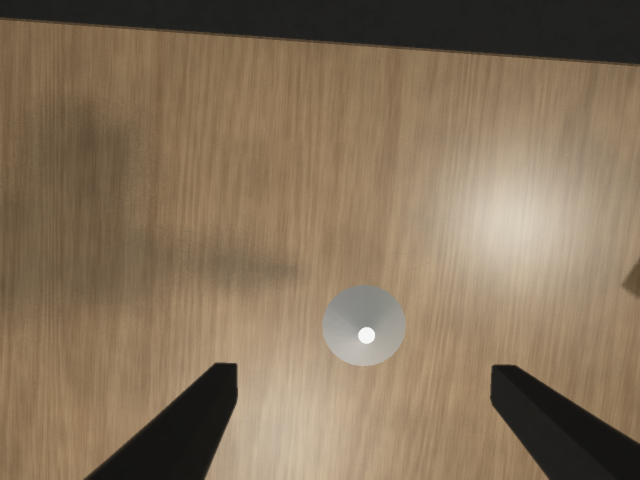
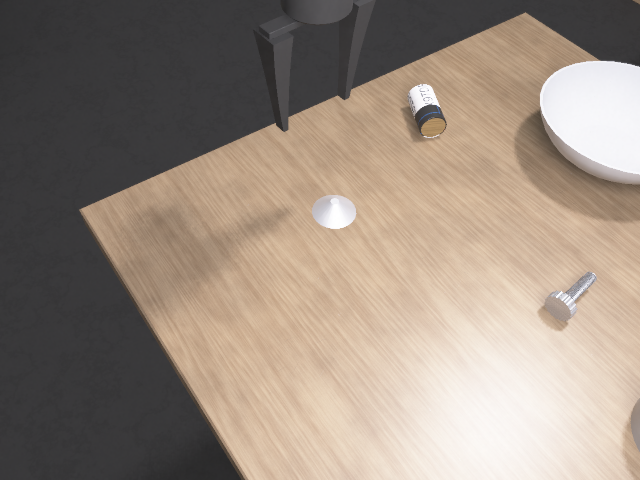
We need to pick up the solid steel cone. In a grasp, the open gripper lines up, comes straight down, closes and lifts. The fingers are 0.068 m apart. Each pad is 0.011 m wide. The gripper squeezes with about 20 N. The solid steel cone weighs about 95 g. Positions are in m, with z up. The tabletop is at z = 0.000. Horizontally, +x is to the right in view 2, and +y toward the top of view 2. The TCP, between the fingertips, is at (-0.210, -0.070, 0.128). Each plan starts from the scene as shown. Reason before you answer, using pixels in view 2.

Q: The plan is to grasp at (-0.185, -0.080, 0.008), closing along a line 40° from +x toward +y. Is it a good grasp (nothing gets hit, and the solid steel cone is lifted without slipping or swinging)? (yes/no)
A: Open fingertips: (309, 220) and (357, 190)
Their height above the table: 0.008 m
Way in: clear.
The fingers overlap it by 0.009 m from their tips.
They meet a corner or a slope.
That's too steep for friction to hold.
Answer: no

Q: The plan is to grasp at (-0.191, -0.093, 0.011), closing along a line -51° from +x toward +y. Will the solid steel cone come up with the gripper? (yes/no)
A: Open fingertips: (309, 193) and (350, 231)
Their height above the table: 0.011 m
Way in: clear.
The fingers overlap it by 0.004 m from their tips.
They meet a corner or a slope.
That's too steep for friction to hold.
Answer: no
